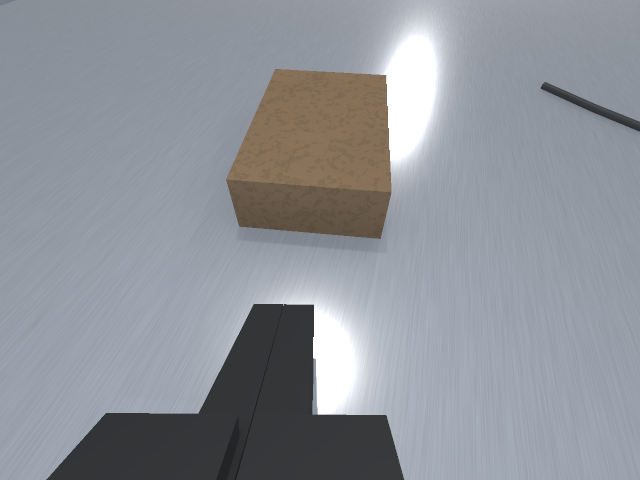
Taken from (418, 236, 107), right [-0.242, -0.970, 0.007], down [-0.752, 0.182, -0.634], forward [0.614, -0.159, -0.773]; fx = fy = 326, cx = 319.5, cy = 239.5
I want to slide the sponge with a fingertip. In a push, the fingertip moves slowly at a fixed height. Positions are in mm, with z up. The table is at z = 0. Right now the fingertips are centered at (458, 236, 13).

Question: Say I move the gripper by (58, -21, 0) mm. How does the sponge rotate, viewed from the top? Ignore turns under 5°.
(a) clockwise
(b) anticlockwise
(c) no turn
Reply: c
